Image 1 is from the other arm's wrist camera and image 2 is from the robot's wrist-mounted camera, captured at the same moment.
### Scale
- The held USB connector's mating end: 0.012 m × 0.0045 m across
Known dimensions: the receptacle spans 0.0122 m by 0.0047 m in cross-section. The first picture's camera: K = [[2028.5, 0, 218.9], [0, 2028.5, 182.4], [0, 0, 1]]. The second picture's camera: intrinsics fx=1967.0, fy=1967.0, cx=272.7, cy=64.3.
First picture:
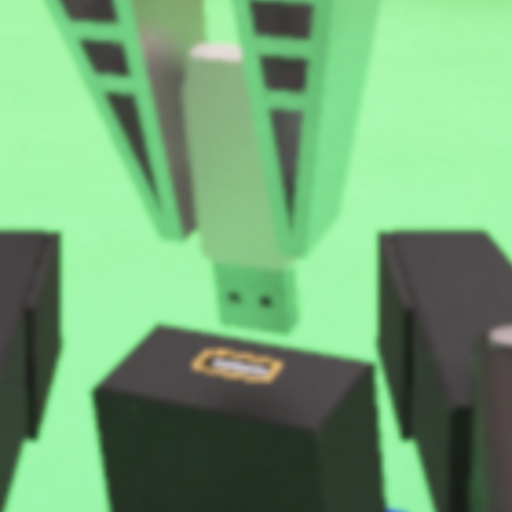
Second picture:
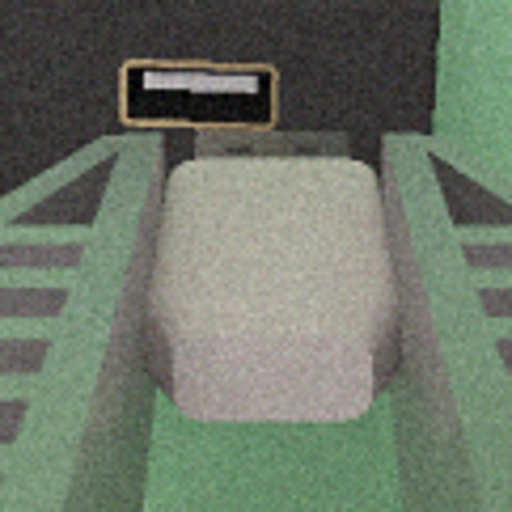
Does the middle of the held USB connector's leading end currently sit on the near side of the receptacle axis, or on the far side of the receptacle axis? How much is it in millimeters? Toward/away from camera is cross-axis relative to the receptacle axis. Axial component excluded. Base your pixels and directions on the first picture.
near side, 5.2 mm

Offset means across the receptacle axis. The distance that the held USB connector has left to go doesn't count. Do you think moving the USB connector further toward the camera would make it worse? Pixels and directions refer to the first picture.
Yes

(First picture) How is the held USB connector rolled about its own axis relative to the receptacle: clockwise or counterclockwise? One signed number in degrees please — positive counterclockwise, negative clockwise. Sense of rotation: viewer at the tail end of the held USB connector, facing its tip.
+2

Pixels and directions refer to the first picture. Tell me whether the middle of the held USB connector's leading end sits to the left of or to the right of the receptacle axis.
right

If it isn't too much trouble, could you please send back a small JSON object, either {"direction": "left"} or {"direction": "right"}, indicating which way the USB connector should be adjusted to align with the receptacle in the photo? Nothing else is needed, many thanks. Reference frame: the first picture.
{"direction": "left"}
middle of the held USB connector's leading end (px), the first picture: (259, 324)
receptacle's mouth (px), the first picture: (237, 365)
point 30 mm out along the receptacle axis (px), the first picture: (217, 196)
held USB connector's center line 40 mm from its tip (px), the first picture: (233, 86)
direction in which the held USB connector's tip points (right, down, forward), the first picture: [0.11, 0.89, 0.44]
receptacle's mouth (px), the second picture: (199, 95)
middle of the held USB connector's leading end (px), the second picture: (272, 157)
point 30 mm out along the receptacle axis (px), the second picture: (184, 200)
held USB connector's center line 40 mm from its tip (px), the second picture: (273, 344)
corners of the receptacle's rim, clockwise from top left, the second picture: (127, 65), (272, 70), (270, 124), (126, 119)
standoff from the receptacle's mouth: 10.0 mm
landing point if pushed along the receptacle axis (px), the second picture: (272, 124)
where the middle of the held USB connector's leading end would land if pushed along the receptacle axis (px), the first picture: (266, 380)

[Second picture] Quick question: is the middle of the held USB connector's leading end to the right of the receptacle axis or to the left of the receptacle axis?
right
